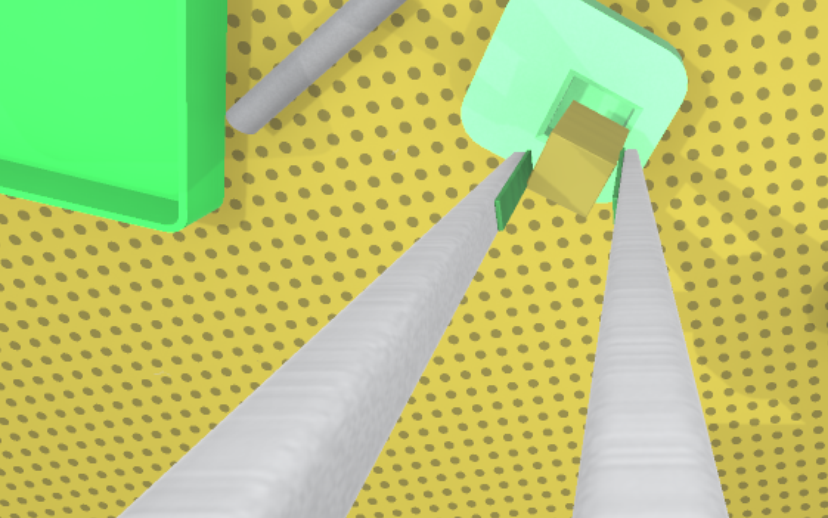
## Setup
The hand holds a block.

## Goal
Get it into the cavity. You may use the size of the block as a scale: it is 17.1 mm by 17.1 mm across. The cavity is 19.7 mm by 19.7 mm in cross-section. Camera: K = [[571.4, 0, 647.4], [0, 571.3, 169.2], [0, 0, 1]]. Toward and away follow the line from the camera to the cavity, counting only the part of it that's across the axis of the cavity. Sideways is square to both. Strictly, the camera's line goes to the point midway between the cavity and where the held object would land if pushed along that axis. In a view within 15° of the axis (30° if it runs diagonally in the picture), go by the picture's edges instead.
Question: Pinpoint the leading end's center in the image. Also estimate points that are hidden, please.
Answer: [588, 139]

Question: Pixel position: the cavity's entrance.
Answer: [588, 123]

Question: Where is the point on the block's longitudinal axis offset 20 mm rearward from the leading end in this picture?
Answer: [571, 171]

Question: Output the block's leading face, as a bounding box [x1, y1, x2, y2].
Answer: [549, 99, 630, 177]

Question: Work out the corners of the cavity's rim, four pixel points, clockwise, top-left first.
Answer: [573, 77], [635, 110], [602, 167], [542, 136]

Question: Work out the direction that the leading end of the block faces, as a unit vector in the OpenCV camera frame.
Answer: [0.12, -0.45, 0.89]

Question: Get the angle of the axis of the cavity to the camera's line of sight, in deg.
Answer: 17°

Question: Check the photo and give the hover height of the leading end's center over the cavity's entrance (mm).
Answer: 7 mm

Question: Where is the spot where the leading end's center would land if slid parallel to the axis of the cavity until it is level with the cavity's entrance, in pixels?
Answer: [591, 132]

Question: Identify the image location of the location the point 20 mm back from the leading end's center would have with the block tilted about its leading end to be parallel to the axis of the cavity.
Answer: [580, 164]

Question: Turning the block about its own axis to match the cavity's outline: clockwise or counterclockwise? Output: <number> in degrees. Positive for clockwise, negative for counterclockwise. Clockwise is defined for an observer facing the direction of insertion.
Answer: 1

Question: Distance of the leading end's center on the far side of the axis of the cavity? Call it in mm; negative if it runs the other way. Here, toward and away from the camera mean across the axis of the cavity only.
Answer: 2

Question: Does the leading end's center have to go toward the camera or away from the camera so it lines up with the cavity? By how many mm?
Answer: Toward, 2 mm

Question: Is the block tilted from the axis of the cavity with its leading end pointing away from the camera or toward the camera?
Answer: Toward

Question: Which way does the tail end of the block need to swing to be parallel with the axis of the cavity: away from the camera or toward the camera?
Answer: Toward

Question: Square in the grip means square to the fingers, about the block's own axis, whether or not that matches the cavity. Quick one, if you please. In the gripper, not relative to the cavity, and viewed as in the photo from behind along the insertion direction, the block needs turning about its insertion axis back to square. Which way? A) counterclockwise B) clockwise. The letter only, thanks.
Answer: A

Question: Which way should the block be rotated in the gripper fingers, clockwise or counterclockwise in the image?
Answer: Counterclockwise

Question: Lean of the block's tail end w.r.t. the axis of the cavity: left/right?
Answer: Left
